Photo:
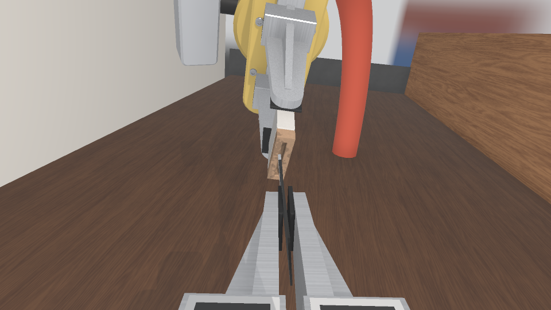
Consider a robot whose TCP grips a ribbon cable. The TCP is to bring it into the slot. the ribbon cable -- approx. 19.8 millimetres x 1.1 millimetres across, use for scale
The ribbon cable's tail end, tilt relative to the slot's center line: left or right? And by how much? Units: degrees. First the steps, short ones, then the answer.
Tip at [280, 175]
30 mm back along its center line: [286, 229]
If it were straight, that would be at [280, 244]
The difference has a component of 5.9 px right
At about 3.09 px/mm, that's 5.9 / 3.09 = 1.9 mm
Its tail end leans asin(1.9 / 30) = 4° that way, so its tip points left
So: 4° right
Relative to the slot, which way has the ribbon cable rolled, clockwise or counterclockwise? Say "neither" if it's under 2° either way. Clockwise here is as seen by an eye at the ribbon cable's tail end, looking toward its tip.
counterclockwise
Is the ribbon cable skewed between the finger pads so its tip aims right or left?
left
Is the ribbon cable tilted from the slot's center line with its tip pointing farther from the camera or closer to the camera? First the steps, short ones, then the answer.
If it were straight, the ribbon cable would be seen about 50° from end-on
It's seen about 35° from end-on
Its tail end leans 50 - 35 = 15° closer to the camera, so its tip points farther from the camera
So: farther
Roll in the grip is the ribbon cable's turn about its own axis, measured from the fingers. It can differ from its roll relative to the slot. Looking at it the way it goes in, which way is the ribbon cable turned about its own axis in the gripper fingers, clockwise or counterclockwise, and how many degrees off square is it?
5° counterclockwise
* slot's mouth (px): [280, 160]
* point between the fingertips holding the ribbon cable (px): [284, 202]
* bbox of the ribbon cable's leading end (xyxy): [277, 154, 283, 194]
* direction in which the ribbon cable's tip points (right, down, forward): [-0.05, -0.51, 0.86]
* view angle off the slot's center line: 47°
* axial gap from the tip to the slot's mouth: 8.2 mm
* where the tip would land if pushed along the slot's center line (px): [280, 160]
